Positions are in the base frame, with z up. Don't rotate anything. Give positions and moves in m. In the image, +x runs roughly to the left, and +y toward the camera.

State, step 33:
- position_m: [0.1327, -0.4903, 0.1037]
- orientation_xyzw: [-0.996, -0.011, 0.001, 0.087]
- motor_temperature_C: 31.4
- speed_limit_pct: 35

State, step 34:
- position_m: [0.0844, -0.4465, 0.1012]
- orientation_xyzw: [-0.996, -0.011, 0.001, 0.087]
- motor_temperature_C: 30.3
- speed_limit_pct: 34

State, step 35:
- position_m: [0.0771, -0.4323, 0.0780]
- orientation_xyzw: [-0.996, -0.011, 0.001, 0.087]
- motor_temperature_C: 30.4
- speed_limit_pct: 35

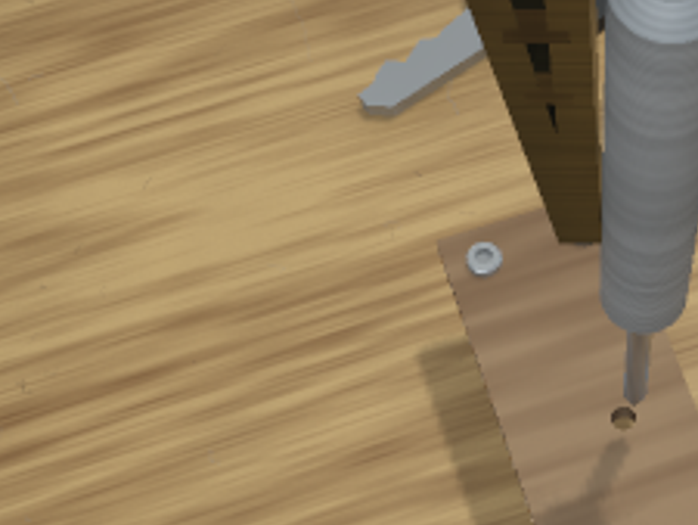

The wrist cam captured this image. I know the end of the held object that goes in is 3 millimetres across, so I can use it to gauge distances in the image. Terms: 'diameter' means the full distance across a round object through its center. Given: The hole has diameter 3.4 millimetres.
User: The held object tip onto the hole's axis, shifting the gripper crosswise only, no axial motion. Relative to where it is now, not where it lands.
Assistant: [0.0014, -0.0009, 0.0000]
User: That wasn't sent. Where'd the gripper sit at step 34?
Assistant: [0.0844, -0.4465, 0.1012]
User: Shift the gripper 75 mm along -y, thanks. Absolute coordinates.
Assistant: [0.0771, -0.5073, 0.0780]
